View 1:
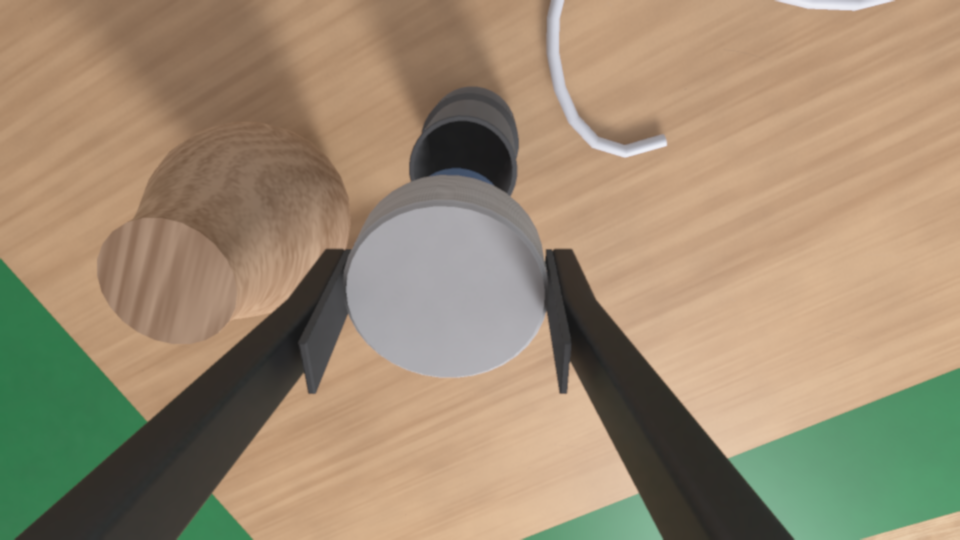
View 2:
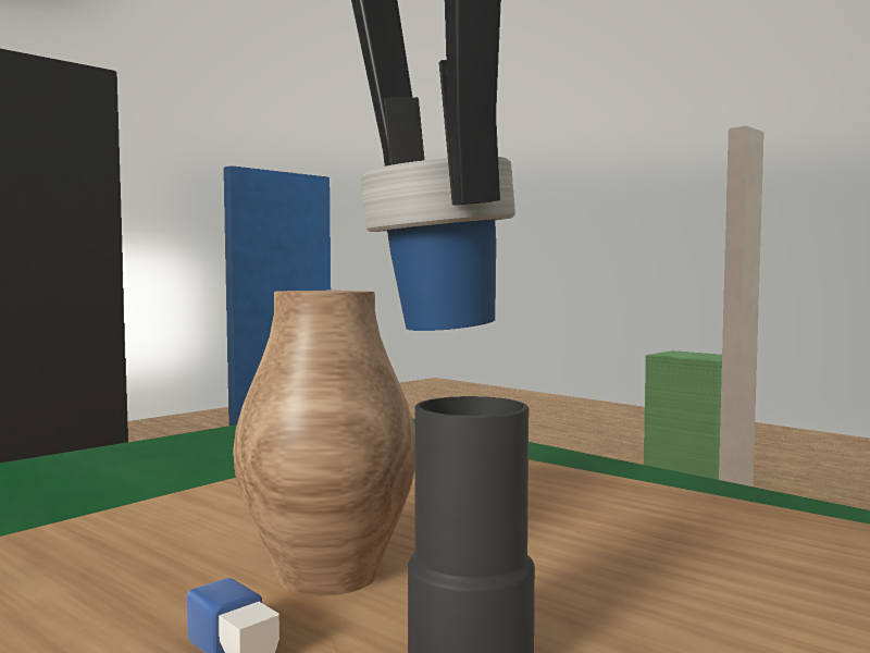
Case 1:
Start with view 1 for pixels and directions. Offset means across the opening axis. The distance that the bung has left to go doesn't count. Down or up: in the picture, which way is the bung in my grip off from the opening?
down

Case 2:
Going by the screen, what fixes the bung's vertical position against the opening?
Bring it higher

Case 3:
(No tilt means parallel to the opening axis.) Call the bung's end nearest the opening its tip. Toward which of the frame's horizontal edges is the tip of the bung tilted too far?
Toward the top edge
